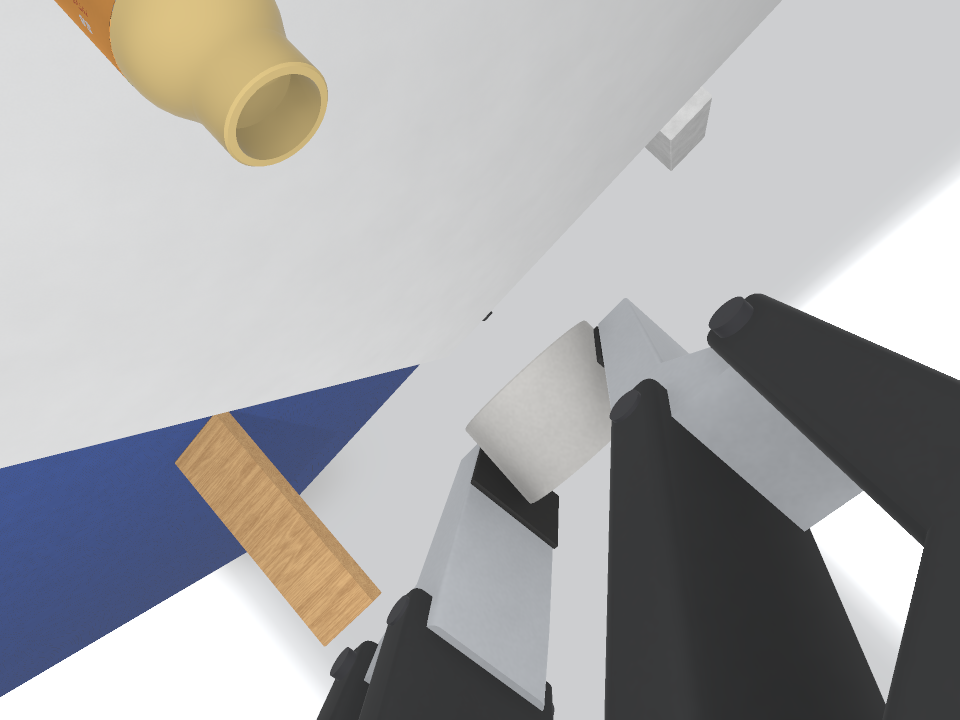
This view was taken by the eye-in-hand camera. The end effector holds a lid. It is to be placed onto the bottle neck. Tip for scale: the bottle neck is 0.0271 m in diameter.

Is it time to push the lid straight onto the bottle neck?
Yes. It's lined up and straight, so slide it straight on.
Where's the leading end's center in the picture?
[525, 375]
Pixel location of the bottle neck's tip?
[280, 119]
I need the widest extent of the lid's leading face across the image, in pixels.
162 px
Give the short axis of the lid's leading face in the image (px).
12 px
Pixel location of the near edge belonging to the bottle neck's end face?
[250, 87]
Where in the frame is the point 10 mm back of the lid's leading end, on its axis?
[558, 412]
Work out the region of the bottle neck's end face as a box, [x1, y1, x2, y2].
[228, 66, 327, 166]
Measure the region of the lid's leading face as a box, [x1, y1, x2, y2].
[464, 320, 585, 429]
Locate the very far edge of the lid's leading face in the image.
[528, 379]
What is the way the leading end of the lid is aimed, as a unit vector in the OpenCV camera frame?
[-0.67, -0.73, 0.13]
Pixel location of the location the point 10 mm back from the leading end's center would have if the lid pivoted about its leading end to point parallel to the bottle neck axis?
[559, 411]
